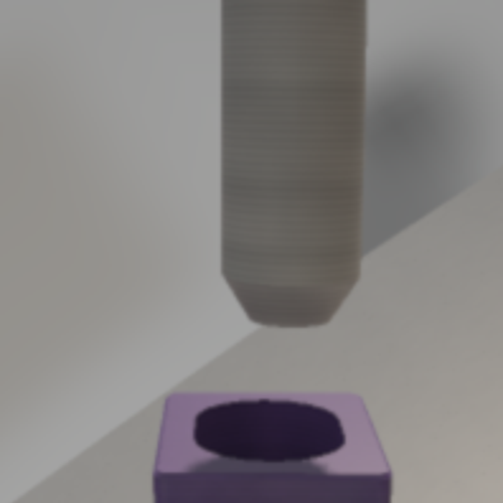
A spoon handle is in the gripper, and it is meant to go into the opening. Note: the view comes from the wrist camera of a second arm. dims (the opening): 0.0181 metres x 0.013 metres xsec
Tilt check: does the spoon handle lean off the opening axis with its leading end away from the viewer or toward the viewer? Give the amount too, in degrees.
0°

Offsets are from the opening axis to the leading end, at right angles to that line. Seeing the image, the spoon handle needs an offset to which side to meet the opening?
The left

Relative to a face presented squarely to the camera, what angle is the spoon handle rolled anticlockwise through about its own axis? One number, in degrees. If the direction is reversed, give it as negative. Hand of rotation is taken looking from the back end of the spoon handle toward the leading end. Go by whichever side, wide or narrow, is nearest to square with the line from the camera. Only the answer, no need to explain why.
3

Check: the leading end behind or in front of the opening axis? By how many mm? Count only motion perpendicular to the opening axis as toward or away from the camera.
0.3 mm in front

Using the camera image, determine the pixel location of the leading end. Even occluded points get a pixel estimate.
x=288, y=315

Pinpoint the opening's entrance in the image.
x=268, y=428

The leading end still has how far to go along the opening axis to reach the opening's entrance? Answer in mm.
10.1 mm

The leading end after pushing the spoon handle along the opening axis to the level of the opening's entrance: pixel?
x=286, y=429
